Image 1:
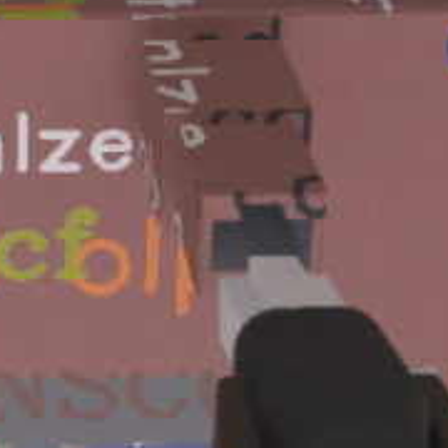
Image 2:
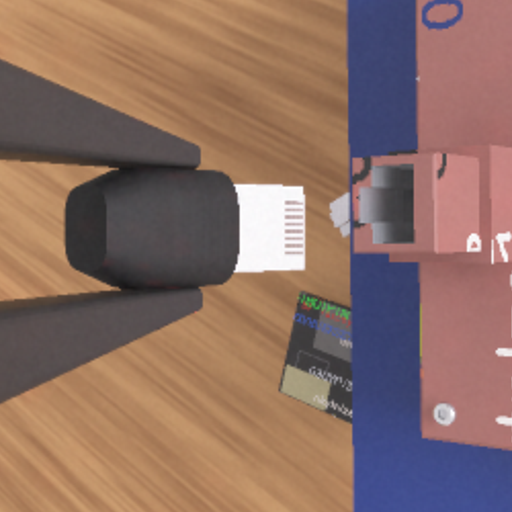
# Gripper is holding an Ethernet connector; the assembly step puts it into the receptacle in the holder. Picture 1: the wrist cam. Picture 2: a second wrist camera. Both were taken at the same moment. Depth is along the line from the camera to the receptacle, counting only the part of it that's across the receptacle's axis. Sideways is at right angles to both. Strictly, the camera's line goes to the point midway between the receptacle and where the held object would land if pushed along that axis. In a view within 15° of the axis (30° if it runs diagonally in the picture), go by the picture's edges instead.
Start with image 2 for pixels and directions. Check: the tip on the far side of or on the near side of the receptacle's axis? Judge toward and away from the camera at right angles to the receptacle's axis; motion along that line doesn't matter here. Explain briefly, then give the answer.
Image 2: tip at (288, 228), receptacle at (392, 204)
Image 1: tip at (271, 304), receptacle at (261, 245)
Let g be the gap along the axis, d the offset away from image 2's camera, and s the offset downward in image 2
s ≈ 3.6 mm
In image 2 it looks 14.5 mm out along the axis: 0.47 g + 0.88 d - 0.02 s = 14.5
In image 1 it looks 6.0 mm out along the axis: 0.59 g - 0.75 d - 0.29 s = 6.0
Solving: g = 19.6 mm, d = 6.1 mm
Answer: Far side
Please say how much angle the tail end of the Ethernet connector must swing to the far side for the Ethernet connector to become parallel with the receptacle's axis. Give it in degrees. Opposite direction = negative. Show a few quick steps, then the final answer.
Tip at (288, 228)
30 mm back along its center line: (113, 228)
If it were straight, that would be at (146, 230)
The difference has a component of 37.0 px to the far side
At about 6.01 px/mm, that's 37.0 / 6.01 = 6.2 mm
Its tail end leans asin(6.2 / 30) = 12° that way, so its tip points to the near side
Answer: -12
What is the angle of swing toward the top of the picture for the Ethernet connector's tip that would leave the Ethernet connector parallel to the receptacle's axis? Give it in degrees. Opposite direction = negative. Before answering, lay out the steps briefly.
Tip at (288, 228)
30 mm back along its center line: (113, 228)
If it were straight, that would be at (146, 230)
The difference has a component of 1.5 px toward the top of the picture
At about 8.27 px/mm, that's 1.5 / 8.27 = 0.2 mm
Its tail end leans asin(0.2 / 30) = 0° that way
Answer: 0
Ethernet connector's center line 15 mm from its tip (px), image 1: (307, 371)
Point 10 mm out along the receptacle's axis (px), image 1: (280, 296)
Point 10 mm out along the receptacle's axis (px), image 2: (360, 203)
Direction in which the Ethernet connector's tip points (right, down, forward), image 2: [0.77, 0.00, 0.64]
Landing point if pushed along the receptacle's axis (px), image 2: (357, 227)
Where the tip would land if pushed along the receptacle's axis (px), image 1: (235, 201)
